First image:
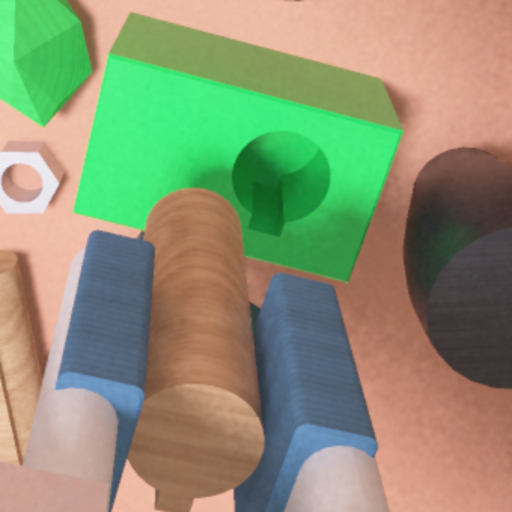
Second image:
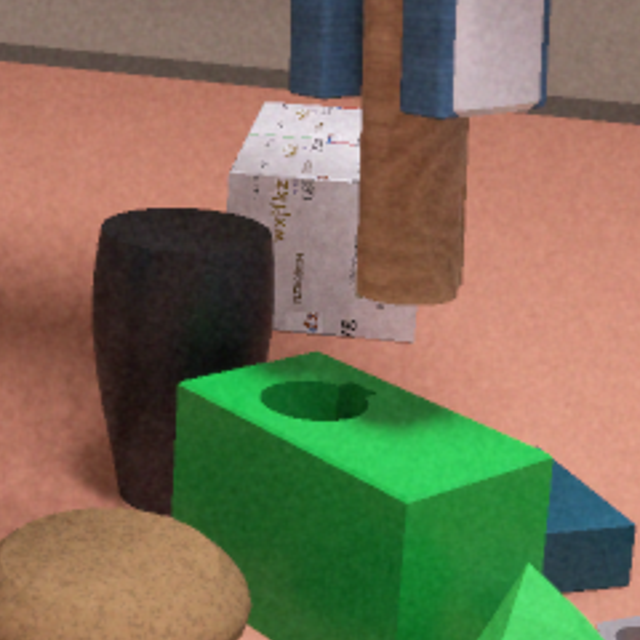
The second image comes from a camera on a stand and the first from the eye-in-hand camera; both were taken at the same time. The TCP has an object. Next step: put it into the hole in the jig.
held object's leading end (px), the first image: [193, 232]
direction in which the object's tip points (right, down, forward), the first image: [0.00, -0.41, 0.91]
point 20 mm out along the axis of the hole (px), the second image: [320, 298]
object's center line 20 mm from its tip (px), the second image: [410, 182]
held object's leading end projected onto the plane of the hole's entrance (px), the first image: [199, 183]
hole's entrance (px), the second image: [313, 400]
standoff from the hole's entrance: 24.9 mm
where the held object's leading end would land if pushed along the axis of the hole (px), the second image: [396, 422]
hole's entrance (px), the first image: [281, 177]
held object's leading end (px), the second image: [406, 292]
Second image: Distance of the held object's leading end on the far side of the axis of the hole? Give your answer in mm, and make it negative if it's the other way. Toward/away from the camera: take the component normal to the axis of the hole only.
-7.3
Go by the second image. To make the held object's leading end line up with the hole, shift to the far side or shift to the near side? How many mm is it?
7.3 mm to the far side
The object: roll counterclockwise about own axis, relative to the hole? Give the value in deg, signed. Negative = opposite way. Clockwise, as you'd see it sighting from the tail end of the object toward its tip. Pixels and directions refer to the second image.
-0.4
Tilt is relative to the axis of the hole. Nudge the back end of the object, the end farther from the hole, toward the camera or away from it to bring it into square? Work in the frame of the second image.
Toward the camera
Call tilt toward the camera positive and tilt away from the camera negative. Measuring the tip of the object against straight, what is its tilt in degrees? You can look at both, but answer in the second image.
+2.3°
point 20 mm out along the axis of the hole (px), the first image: [284, 216]
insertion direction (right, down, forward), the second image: [-0.04, 0.98, 0.20]
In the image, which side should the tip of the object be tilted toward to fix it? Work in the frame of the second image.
Left
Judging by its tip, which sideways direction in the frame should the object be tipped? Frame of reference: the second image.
Left
